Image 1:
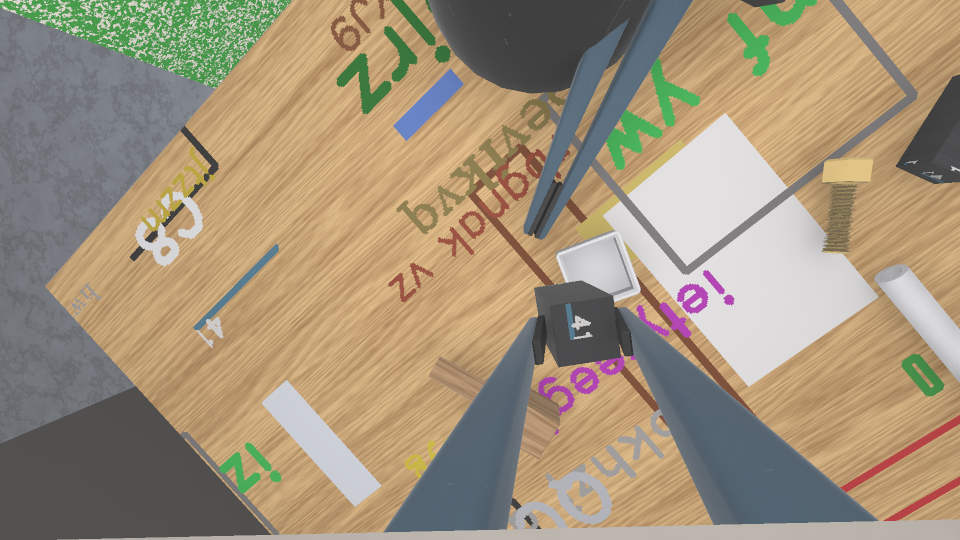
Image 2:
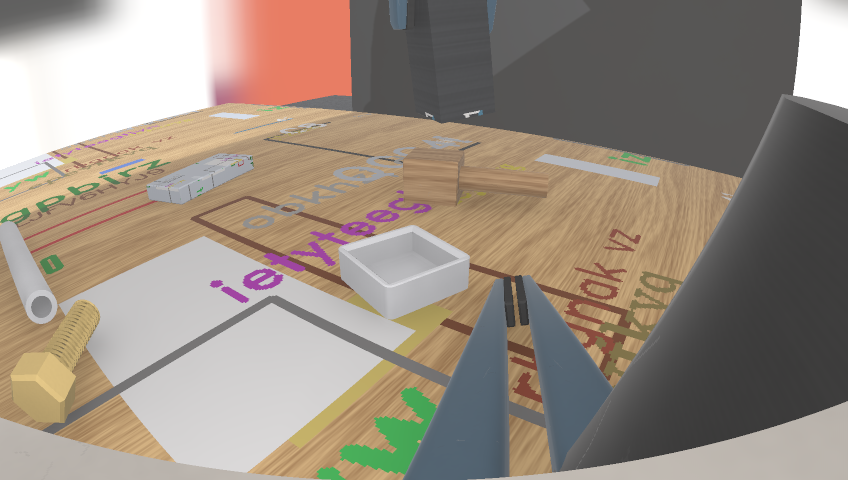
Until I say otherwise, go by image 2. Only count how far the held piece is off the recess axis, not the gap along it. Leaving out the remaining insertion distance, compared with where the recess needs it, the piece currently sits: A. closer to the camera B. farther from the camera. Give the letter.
B
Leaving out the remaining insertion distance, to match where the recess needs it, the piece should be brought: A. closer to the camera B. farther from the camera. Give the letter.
A
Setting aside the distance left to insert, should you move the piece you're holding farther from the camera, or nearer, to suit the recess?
Nearer
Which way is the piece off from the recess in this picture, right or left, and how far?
Right, 15.5 mm
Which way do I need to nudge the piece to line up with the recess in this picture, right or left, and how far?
Left, 15.5 mm
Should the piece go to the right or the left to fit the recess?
It should go to the left.
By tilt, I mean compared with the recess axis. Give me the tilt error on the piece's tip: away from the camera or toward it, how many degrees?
Away from the camera, 5°
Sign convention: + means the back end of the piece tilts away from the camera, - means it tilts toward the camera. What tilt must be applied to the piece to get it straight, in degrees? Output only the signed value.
+5
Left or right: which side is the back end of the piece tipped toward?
Left
